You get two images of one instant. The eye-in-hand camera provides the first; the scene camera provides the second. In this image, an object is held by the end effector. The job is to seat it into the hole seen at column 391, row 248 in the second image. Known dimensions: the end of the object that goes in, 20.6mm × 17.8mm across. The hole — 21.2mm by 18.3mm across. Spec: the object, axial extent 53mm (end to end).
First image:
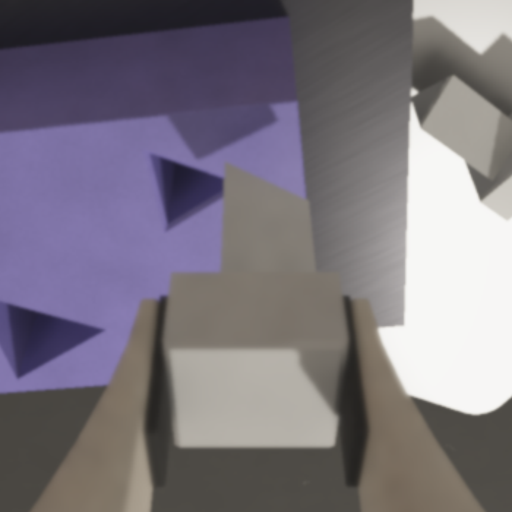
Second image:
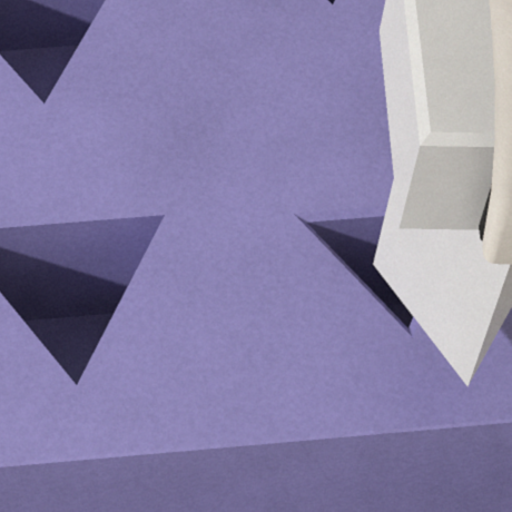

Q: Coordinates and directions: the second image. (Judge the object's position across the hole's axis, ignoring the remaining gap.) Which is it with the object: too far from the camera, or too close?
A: Too close to the camera, 13 mm.
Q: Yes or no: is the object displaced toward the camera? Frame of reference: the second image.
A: Yes
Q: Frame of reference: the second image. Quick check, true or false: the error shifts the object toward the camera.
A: True
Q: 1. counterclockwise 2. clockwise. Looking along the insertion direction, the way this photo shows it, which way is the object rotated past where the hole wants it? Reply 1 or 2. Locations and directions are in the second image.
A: 2
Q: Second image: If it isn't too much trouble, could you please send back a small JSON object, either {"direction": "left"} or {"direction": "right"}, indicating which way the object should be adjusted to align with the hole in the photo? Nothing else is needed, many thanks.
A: {"direction": "left"}
